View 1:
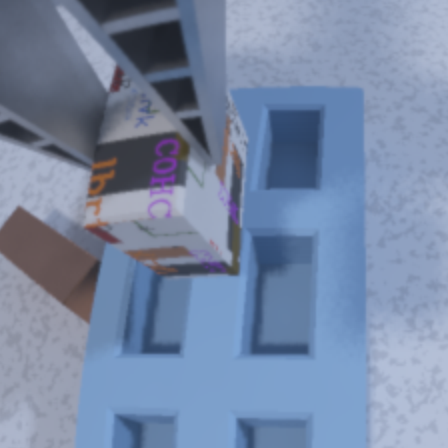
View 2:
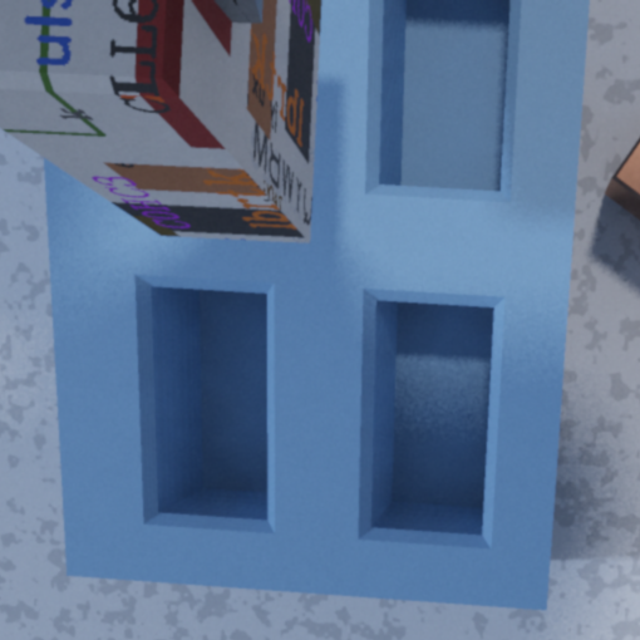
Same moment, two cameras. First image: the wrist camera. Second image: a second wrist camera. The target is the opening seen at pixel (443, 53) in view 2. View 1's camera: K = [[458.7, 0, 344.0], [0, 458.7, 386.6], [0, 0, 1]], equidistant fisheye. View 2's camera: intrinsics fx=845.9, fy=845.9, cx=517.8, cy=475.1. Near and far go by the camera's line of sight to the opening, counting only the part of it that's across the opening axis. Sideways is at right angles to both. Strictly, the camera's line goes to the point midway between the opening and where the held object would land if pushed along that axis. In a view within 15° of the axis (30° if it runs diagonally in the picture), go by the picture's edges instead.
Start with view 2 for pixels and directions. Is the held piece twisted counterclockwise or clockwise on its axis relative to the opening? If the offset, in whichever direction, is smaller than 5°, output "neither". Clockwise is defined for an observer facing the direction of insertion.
neither

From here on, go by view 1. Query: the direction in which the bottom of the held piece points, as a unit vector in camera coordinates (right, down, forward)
[0.00, 0.00, 1.00]

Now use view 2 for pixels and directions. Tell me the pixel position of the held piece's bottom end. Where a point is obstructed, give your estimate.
(245, 91)

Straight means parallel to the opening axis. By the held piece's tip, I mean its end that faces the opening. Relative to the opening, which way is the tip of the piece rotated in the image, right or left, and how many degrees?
Left, 2 degrees

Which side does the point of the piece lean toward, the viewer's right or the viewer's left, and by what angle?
The viewer's left, 2°

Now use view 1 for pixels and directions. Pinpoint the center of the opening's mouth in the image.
(156, 291)

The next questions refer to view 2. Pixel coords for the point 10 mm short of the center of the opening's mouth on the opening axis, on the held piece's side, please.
(433, 33)

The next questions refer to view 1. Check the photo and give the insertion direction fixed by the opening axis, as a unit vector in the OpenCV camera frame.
[-0.03, 0.21, 0.98]

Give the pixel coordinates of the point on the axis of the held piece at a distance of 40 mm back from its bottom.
(148, 127)

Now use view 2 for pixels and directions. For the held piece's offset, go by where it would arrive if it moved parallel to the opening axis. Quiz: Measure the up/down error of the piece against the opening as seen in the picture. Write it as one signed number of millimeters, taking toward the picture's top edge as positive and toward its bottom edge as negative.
-11 mm

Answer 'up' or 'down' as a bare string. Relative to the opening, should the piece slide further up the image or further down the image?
up

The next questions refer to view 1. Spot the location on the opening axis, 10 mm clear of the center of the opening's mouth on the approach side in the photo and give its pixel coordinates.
(144, 277)

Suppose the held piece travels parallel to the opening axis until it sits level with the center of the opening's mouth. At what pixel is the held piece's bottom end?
(227, 253)

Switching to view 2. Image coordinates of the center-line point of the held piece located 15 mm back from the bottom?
(200, 29)

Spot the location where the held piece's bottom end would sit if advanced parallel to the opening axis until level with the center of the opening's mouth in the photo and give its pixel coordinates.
(303, 130)

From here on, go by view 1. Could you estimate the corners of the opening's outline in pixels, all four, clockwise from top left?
(138, 237), (194, 234), (178, 352), (118, 352)

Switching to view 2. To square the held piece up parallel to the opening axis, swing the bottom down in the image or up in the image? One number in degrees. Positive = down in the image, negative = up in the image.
-12

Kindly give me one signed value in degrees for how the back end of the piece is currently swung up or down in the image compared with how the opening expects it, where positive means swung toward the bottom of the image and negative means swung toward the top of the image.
-12°

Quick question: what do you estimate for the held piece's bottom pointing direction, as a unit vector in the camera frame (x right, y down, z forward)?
[0.00, 0.00, 1.00]

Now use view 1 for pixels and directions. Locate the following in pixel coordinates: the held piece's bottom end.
(208, 206)

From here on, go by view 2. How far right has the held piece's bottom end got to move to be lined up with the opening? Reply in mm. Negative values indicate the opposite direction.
22

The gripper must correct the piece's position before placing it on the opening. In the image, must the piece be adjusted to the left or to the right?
To the right
